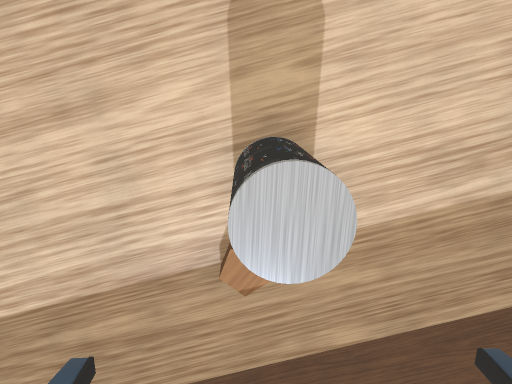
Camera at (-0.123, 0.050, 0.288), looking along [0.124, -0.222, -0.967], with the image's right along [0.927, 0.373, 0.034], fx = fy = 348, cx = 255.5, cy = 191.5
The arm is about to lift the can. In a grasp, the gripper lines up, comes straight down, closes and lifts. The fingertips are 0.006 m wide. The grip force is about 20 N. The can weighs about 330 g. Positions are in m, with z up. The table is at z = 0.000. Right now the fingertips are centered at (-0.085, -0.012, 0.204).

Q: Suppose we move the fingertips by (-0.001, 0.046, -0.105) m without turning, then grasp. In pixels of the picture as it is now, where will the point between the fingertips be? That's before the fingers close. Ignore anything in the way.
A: (297, 154)

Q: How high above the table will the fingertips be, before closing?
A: 0.099 m

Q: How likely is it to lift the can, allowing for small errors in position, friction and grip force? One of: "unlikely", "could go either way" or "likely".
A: unlikely

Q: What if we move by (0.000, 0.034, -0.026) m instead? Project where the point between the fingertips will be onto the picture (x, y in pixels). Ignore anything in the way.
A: (318, 224)

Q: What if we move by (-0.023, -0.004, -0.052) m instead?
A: (219, 263)

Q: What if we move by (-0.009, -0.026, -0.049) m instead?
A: (231, 318)

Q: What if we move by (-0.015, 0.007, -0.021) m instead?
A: (247, 285)
